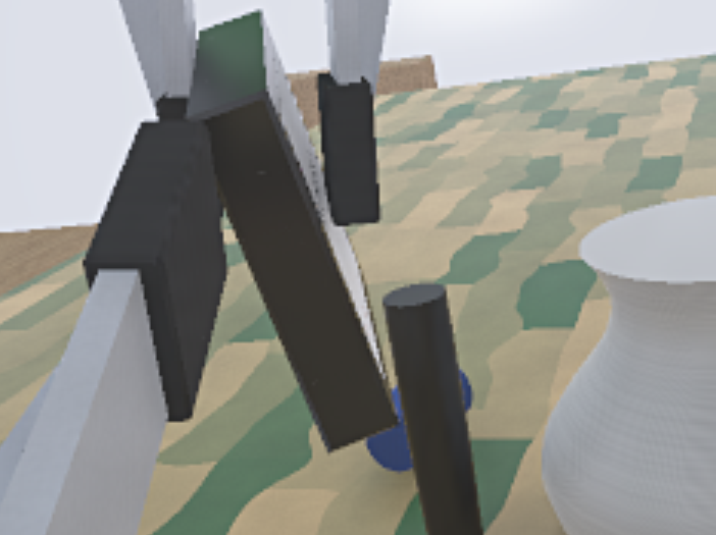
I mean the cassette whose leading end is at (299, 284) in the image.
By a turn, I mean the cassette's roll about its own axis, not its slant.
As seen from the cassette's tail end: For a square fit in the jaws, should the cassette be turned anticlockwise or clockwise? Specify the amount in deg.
anticlockwise, 16°
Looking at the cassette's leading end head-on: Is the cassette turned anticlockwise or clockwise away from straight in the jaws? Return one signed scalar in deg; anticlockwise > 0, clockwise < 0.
16
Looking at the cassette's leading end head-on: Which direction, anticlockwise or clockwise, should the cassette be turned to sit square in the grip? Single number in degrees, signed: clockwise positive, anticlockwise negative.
16
